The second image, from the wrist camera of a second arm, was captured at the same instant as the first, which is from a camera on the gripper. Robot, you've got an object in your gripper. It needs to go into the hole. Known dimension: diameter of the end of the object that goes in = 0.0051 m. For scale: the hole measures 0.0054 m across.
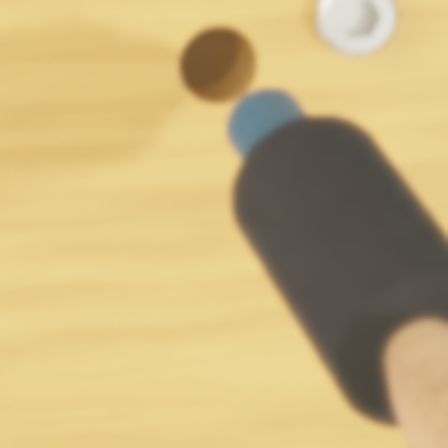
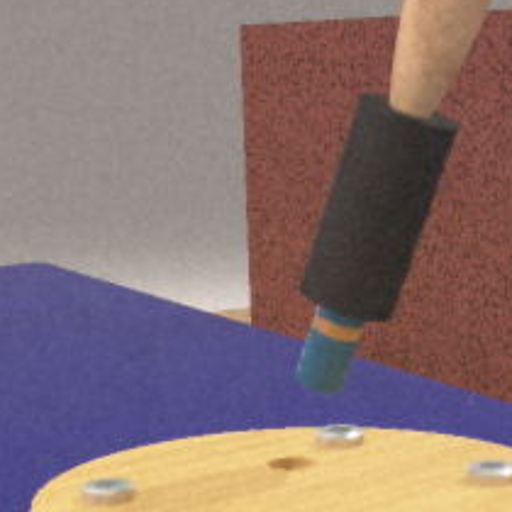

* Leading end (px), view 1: (263, 121)
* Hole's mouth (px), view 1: (218, 64)
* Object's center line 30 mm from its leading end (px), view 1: (429, 362)
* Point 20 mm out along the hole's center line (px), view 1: (263, 104)
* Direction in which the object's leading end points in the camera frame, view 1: [-0.17, -0.52, 0.83]
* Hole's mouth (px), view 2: (291, 463)
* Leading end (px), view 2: (318, 383)
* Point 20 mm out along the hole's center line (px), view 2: (286, 273)
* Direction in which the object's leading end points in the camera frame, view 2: [-0.28, 0.85, 0.45]
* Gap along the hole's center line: 9 mm
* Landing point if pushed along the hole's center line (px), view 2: (320, 465)
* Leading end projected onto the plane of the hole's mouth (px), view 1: (243, 103)

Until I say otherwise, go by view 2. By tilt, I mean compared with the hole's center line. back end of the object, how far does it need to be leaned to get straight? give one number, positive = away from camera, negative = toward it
+9°

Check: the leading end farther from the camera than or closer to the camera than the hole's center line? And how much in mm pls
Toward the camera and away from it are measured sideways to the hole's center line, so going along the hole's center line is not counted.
Closer, 1 mm

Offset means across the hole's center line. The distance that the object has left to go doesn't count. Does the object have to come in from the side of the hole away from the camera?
No

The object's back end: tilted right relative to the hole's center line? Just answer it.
Yes

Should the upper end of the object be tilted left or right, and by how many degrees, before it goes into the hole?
Left, 19 degrees

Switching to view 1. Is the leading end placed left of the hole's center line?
No

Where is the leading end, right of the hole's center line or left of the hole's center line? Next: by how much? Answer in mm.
Right, 2 mm
